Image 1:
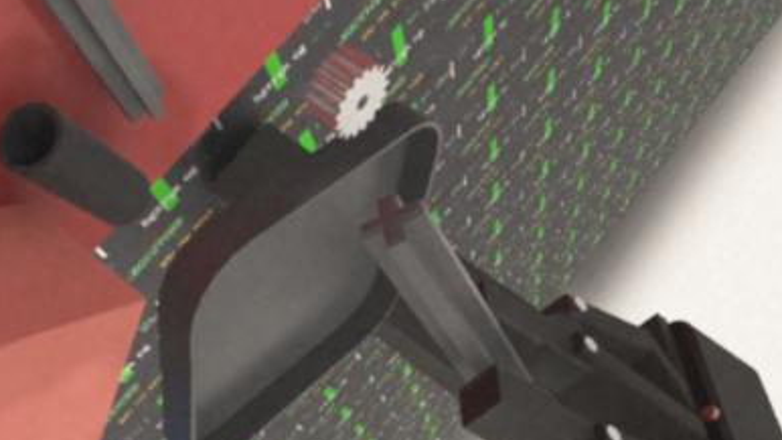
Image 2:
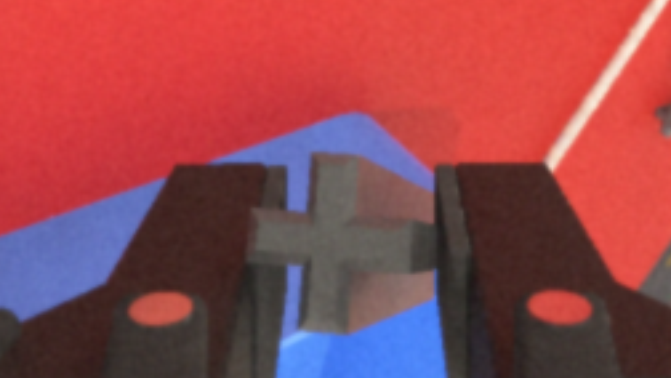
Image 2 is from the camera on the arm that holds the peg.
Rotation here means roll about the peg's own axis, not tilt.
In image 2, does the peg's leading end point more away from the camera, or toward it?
Away
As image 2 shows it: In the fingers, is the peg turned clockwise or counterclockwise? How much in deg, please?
4° clockwise
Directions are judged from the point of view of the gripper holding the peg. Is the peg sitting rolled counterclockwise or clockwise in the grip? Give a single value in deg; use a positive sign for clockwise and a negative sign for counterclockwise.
4
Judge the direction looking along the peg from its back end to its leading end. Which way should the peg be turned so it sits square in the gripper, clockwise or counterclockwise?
Counterclockwise
